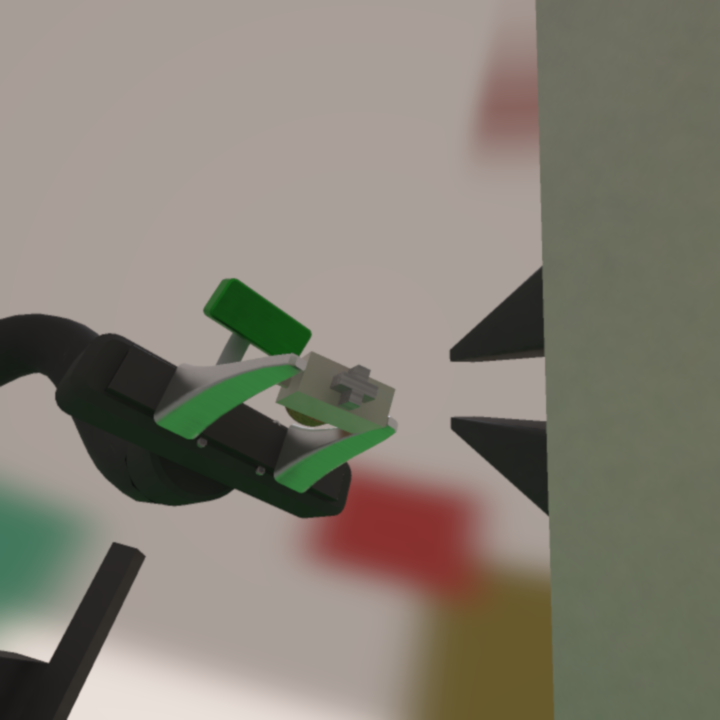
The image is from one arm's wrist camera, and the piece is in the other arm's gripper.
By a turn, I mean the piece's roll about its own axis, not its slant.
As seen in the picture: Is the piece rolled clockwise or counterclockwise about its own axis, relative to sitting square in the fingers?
Counterclockwise
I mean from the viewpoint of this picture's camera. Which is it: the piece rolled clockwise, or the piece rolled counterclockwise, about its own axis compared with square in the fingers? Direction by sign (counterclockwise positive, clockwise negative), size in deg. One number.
4.5
